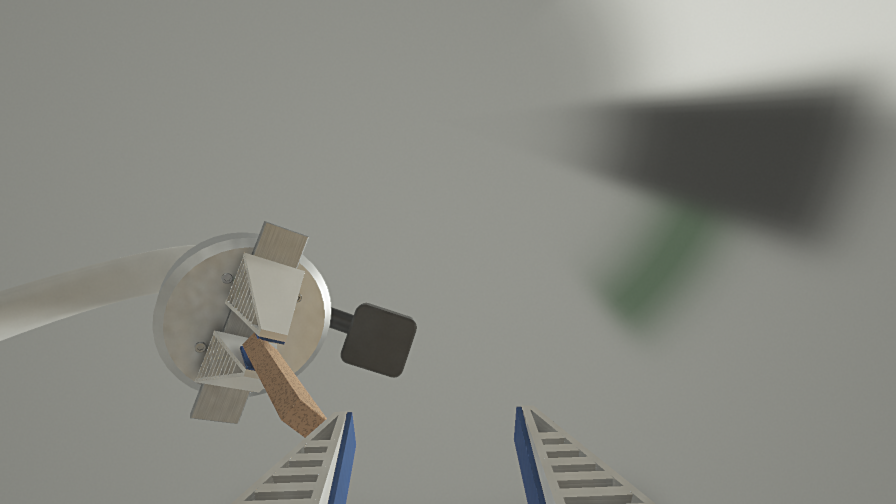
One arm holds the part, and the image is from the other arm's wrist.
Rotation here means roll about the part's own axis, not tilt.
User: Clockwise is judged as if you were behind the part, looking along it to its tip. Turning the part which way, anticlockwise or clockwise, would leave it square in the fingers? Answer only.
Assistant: Clockwise
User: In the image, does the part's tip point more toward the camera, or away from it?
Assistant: Toward
